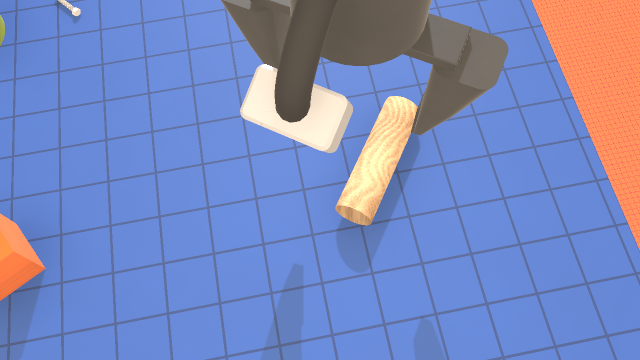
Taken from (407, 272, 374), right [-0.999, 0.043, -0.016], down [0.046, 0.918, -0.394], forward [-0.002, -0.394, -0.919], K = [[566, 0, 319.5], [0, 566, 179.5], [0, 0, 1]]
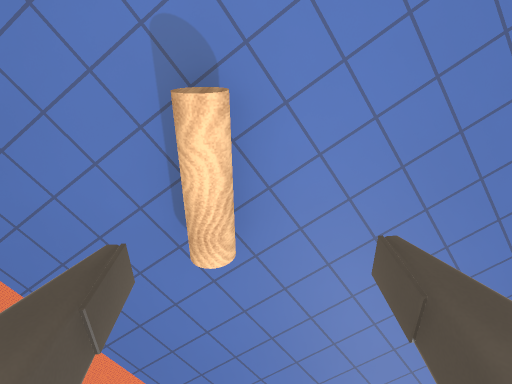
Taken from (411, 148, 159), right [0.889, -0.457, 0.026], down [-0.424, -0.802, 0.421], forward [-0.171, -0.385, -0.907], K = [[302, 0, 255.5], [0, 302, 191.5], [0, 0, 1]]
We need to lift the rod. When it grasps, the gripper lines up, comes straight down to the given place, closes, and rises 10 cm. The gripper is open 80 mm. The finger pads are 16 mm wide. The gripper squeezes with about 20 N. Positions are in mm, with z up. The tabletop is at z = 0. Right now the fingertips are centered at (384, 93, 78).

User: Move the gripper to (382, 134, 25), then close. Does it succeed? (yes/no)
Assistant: no

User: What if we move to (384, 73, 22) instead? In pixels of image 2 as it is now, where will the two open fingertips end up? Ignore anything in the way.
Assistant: (192, 221) and (344, 216)

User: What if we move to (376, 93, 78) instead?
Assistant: (111, 272) and (351, 264)

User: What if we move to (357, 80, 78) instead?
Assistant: (90, 317) and (312, 309)

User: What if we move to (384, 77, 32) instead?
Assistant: (183, 226) and (347, 221)

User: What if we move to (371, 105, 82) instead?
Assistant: (67, 257) and (325, 249)

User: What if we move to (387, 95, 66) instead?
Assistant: (144, 234) and (365, 227)

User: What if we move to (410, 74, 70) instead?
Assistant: (229, 256) and (448, 249)

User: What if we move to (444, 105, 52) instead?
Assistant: (271, 126) and (493, 120)
